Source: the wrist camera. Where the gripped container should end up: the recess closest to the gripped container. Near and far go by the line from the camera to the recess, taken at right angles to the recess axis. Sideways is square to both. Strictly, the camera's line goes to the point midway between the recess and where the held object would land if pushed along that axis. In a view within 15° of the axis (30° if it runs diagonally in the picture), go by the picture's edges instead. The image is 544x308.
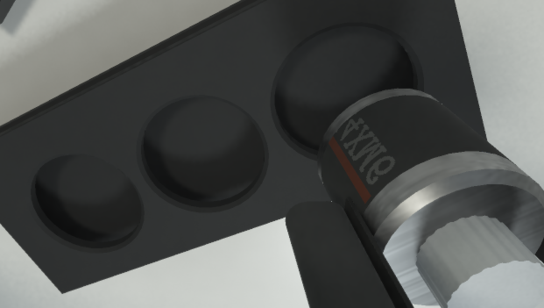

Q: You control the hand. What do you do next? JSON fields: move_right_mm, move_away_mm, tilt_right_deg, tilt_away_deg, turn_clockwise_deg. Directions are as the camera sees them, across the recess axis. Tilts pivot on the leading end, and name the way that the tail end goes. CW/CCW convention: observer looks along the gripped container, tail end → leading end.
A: {"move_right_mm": -2.9, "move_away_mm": -4.7, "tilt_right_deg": -6, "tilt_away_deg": -8, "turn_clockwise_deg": 0}
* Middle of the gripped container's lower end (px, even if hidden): [380, 147]
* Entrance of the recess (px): [345, 99]
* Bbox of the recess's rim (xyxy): [274, 27, 418, 160]
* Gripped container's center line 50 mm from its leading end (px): [486, 283]
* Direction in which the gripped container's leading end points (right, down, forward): [-0.07, -0.56, 0.83]
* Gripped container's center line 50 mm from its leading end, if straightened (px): [446, 273]
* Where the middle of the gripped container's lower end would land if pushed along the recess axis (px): [358, 106]
